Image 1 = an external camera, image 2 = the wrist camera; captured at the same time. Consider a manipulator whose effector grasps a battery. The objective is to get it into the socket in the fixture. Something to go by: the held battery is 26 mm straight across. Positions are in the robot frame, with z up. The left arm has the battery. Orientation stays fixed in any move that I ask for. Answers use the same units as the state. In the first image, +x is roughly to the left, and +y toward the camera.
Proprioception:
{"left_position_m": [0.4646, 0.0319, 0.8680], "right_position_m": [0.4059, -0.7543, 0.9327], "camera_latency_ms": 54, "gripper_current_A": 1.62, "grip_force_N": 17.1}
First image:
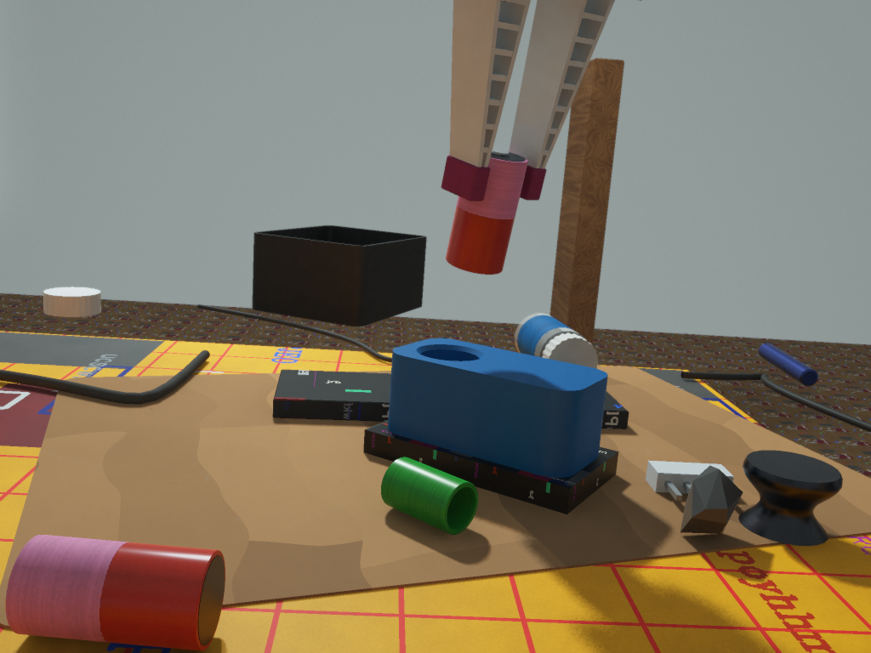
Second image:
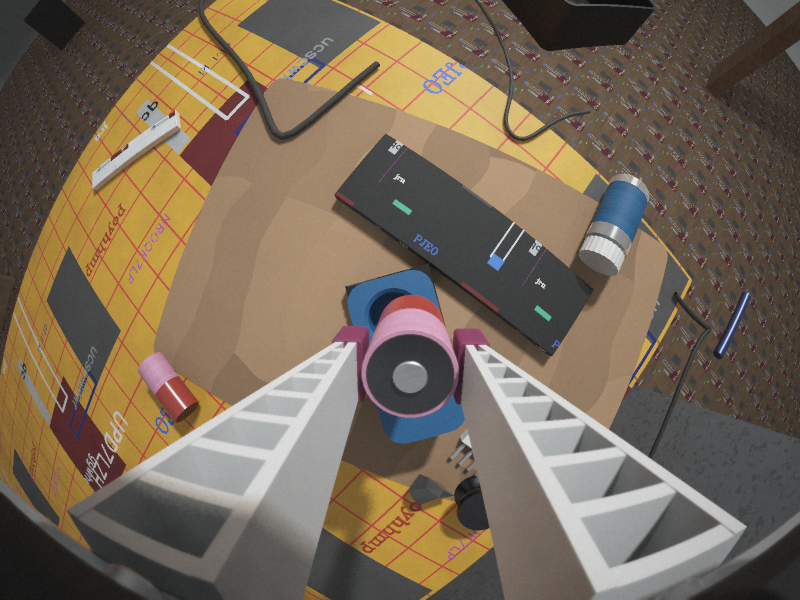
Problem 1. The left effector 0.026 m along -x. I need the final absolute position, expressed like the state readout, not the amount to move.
[0.4386, 0.0319, 0.8680]
